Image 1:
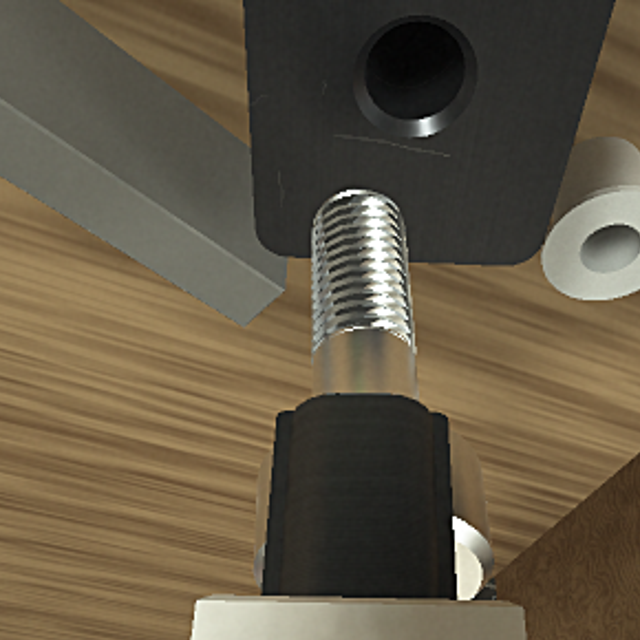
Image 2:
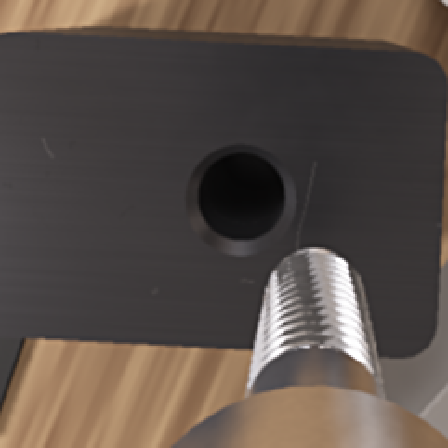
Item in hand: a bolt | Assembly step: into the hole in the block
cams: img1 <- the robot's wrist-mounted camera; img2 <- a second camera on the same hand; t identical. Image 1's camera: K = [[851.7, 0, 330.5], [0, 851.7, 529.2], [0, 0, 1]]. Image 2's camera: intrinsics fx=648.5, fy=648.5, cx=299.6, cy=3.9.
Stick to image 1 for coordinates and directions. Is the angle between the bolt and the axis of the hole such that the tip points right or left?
left
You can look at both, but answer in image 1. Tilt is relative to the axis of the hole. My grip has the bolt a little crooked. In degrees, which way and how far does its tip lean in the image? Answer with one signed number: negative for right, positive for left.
2°
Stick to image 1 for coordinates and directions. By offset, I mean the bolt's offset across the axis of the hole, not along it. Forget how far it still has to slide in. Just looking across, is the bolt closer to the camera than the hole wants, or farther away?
farther away
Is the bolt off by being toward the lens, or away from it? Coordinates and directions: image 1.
Away from the lens, 13 mm.
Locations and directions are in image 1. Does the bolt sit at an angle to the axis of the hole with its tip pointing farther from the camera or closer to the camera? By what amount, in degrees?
1° farther
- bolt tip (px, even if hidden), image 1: x=358, y=226
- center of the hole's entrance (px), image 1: x=414, y=79
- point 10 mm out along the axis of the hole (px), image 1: x=416, y=114
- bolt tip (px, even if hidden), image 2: x=314, y=296
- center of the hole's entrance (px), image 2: x=240, y=199
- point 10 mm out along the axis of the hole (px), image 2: x=235, y=216
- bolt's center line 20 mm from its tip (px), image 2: x=314, y=359
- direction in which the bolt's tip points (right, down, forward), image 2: [0.02, 0.04, 1.00]
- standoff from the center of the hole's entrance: 20 mm
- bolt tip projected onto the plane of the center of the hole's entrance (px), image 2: x=312, y=249
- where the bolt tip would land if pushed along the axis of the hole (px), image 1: x=358, y=153
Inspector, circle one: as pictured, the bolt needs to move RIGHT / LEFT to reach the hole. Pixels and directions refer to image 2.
Left
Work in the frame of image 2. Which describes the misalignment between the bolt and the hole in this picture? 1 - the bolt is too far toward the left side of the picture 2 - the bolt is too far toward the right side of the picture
2
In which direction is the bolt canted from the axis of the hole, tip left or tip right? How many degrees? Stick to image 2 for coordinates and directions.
1° right
